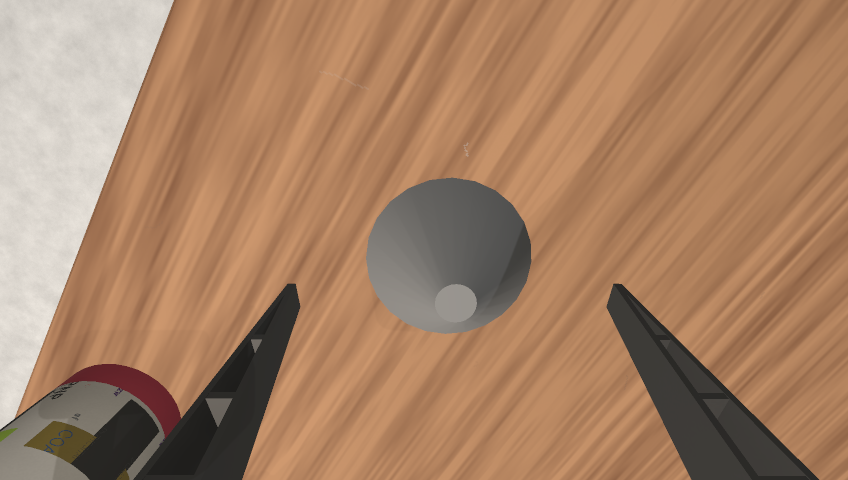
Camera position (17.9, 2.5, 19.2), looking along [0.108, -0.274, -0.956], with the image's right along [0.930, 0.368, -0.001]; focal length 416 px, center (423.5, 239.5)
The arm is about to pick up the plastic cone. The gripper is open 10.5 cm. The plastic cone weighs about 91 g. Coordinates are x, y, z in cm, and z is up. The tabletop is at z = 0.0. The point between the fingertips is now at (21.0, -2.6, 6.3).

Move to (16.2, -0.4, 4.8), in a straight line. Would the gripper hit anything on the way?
No

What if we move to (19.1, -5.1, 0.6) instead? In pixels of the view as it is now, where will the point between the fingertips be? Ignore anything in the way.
(388, 275)
